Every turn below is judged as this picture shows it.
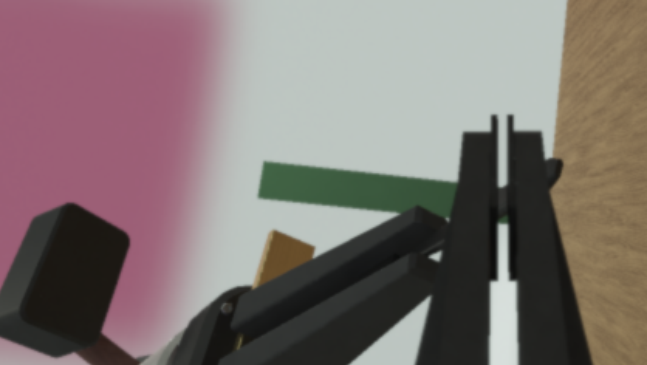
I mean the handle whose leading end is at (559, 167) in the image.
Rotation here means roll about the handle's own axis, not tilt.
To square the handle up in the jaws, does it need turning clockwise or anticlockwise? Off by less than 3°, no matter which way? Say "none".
Anticlockwise
